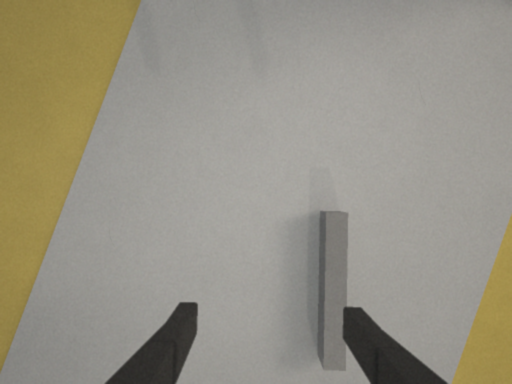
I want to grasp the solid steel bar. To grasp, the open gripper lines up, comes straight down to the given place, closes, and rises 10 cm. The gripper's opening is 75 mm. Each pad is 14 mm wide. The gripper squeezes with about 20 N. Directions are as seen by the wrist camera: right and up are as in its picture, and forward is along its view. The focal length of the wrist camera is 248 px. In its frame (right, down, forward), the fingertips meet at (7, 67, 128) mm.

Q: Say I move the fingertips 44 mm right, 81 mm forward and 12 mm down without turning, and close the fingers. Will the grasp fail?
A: No.
